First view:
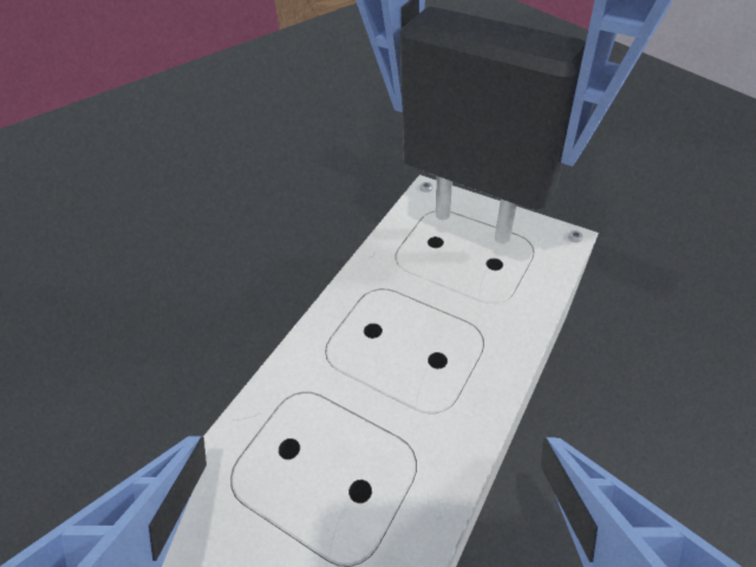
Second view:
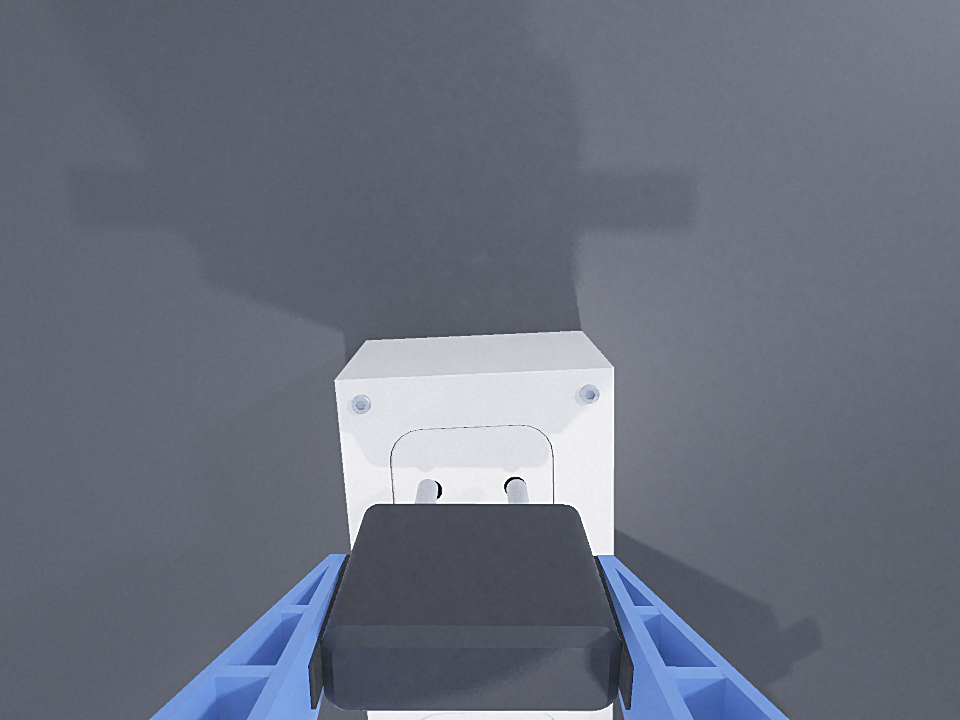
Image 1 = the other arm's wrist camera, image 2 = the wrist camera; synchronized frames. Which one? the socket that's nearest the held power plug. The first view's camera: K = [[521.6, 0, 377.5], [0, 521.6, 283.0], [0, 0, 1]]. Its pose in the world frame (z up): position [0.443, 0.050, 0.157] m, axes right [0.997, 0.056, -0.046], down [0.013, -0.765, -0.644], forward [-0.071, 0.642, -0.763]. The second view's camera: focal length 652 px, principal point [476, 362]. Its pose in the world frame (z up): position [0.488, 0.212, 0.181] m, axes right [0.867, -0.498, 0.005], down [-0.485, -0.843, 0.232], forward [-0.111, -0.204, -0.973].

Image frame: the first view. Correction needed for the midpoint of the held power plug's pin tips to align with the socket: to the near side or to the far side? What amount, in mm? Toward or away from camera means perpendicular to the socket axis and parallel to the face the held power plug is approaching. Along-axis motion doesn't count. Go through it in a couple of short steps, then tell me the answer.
The first view: tip at [471, 227], socket at [464, 253]
The second view: tip at [472, 487], socket at [473, 488]
Let g be the gap along the axis, d the offset away from the first view's camera, and s the offset to the right in the first view
s ≈ 1.2 mm
In the first view it looks 7.6 mm out along the axis: 0.69 g + 0.72 d = 7.6
In the second view it looks -0.3 mm out along the axis: 0.41 g - 0.84 d - 0.34 s = -0.3
Solving: g = 7.4 mm, d = 3.5 mm
So: 3.5 mm to the near side

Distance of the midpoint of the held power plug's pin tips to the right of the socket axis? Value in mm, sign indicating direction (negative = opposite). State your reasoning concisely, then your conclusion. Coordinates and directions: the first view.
Tip at [471, 227], socket at [464, 253]
Gap along the axis ≈ 7.3 mm
Pushed straight in, it lands at [469, 245]
Its miss has a component of 4.0 px right
Scale that way ≈ 3.4 px/mm
Offset = 4.0 / 3.4 = 1.2 mm
So: 1.2

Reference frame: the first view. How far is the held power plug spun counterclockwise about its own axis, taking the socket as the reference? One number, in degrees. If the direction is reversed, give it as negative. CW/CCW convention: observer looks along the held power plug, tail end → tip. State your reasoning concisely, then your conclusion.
Across its tip, its midline runs from [436, 213] to [508, 242]
Matched to the socket, that would run from [435, 214] to [509, 240]
So it's rolled about 3° clockwise
So: -3

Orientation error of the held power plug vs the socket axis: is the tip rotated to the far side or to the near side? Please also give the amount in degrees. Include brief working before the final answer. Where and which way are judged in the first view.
Tip at [471, 227]
50 mm back along its center line: [489, 62]
If it were straight, that would be at [492, 59]
The difference has a component of 2.9 px to the near side
At about 2.28 px/mm, that's 2.9 / 2.28 = 1.3 mm
Its tail end leans asin(1.3 / 50) = 1° that way, so its tip points to the far side
So: 1 degree to the far side
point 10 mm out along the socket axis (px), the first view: [467, 228]
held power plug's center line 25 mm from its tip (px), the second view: [471, 550]
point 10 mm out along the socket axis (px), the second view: [473, 508]
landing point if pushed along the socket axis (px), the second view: [472, 473]

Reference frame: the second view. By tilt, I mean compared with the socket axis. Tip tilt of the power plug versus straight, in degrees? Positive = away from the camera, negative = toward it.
-2°

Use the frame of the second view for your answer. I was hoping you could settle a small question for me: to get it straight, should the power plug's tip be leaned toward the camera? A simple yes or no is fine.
No
